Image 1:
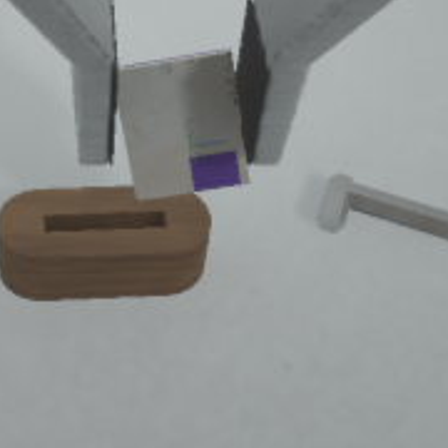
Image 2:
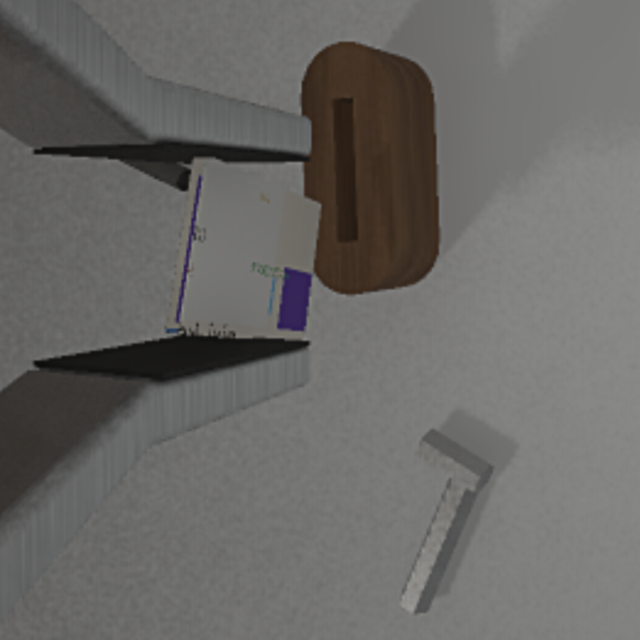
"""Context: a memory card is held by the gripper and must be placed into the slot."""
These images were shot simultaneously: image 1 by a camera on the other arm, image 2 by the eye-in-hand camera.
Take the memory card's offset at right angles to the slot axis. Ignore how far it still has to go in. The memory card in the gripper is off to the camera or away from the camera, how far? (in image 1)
Away from the camera, 3 mm.

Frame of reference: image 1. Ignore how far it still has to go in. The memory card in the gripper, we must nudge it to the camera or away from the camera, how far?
To the camera, 3 mm.

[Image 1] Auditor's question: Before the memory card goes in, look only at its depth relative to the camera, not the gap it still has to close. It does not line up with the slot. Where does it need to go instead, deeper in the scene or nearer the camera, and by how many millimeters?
Nearer the camera, 3 mm

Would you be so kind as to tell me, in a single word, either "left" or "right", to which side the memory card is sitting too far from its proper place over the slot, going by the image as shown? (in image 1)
right

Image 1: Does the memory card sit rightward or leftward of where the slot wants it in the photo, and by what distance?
Rightward, 18 mm

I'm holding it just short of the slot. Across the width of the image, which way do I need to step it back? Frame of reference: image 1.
To the left.

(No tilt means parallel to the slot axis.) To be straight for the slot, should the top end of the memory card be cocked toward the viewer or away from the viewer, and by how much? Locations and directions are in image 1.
Toward the viewer, 11°

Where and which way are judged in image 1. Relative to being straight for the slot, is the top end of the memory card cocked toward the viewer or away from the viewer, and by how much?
Away from the viewer, 11°

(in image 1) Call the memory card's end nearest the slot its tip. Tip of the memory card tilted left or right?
Right

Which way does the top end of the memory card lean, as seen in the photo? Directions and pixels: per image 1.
Left

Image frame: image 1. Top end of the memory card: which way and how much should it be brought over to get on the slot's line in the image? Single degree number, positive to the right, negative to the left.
13°

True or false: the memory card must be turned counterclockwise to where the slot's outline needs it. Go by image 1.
True
